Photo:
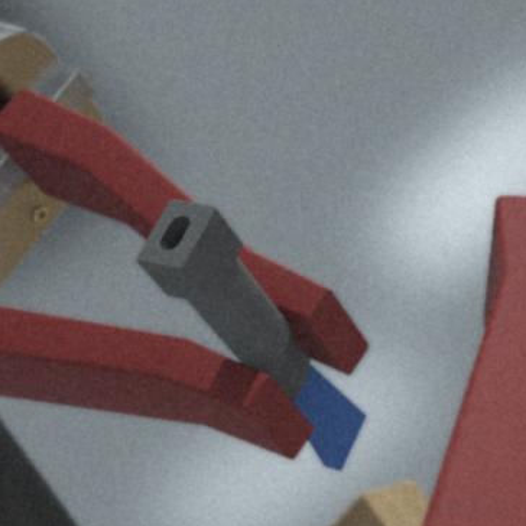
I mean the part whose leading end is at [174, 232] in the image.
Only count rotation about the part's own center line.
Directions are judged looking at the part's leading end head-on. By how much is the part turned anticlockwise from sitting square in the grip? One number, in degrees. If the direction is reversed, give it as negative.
10

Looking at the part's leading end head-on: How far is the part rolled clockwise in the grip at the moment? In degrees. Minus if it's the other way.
-10

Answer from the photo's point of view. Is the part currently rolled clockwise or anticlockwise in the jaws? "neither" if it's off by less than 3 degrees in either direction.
Anticlockwise
